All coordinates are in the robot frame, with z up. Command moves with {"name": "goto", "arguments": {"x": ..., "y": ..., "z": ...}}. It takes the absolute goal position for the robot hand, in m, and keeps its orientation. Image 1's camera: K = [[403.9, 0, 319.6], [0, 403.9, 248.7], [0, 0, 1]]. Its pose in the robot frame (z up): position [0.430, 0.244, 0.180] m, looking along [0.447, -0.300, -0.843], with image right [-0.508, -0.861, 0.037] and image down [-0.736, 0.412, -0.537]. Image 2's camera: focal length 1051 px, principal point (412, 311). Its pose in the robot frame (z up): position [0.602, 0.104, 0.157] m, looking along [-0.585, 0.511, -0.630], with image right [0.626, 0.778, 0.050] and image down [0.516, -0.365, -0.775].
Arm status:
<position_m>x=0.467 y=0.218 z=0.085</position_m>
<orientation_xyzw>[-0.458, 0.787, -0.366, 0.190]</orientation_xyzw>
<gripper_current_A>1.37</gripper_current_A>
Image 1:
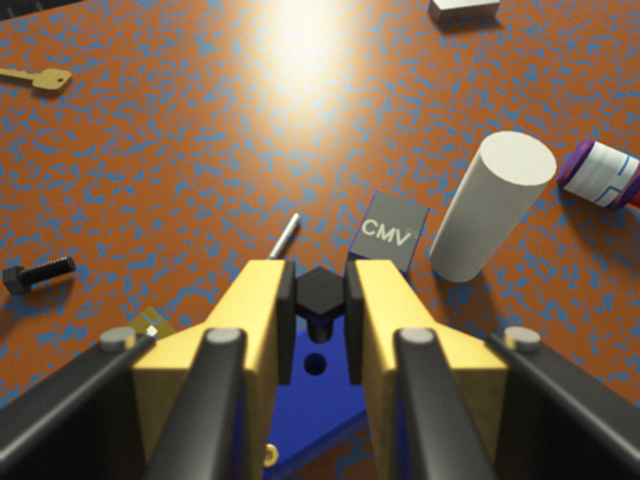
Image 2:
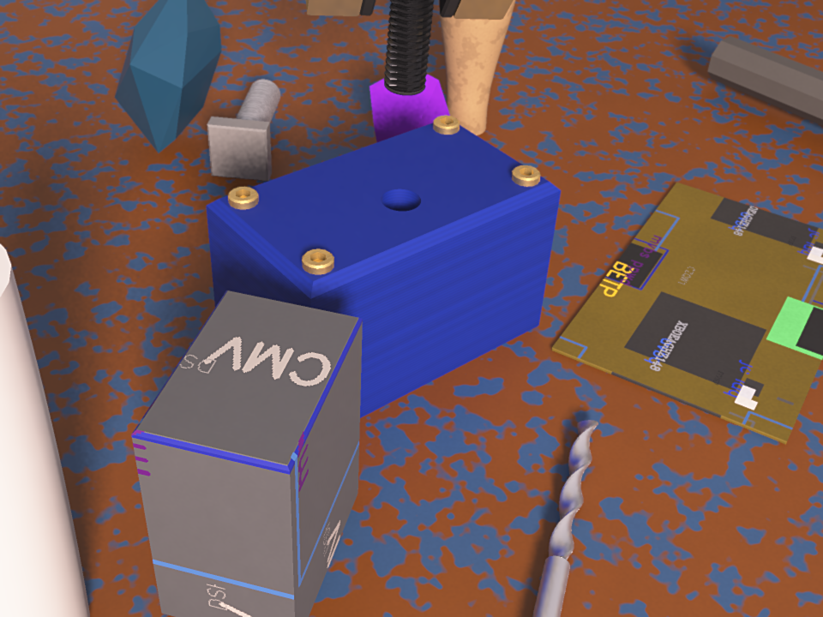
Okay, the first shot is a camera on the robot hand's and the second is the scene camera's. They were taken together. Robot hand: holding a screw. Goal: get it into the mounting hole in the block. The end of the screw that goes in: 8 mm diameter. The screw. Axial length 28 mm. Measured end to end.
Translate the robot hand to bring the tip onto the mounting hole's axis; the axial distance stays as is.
{"name": "goto", "arguments": {"x": 0.466, "y": 0.220, "z": 0.085}}
